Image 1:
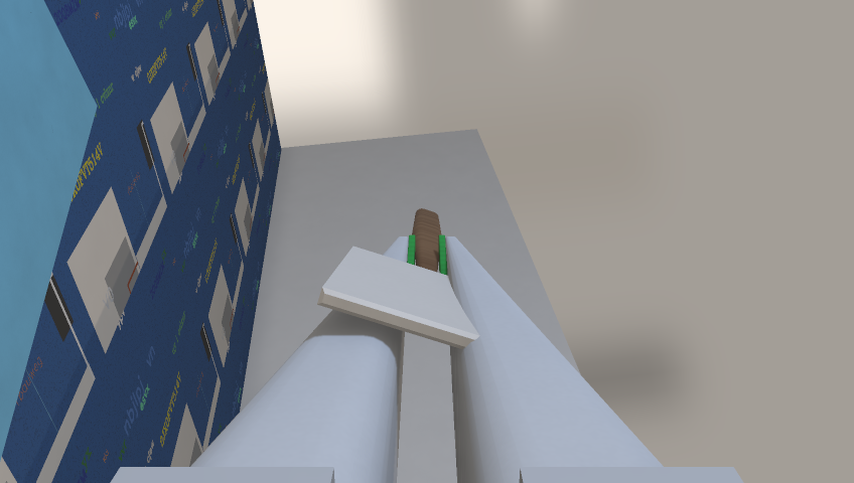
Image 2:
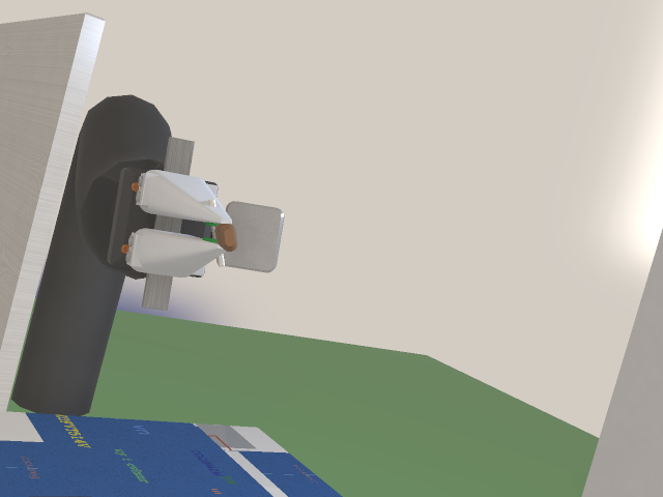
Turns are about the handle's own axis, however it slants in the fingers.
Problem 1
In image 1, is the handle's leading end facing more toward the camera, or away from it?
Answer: away
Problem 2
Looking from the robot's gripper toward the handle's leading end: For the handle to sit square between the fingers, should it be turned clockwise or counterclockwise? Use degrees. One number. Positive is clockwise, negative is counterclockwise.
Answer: -18
